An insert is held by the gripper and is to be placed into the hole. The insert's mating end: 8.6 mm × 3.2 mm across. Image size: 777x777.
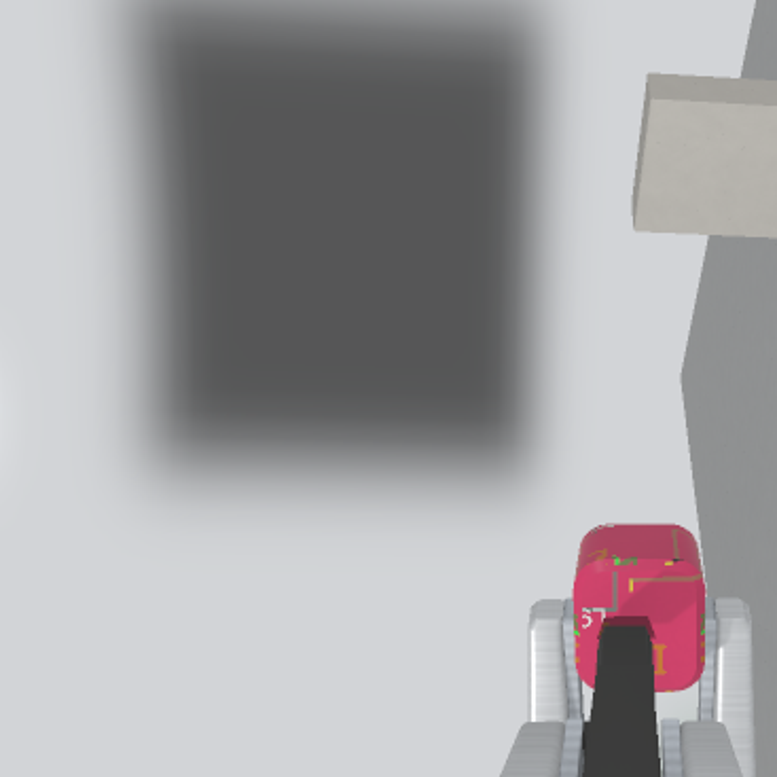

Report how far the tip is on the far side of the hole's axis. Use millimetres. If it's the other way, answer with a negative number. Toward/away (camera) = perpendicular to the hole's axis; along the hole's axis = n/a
0.0
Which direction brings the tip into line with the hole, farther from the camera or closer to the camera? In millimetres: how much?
0.0 mm
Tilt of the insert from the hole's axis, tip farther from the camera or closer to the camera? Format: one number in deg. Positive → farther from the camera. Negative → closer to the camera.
+0.1
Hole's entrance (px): (626, 627)
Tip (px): (625, 634)
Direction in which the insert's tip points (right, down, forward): [0.02, -0.24, 0.97]
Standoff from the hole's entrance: 2.4 mm
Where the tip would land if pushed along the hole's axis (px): (625, 627)
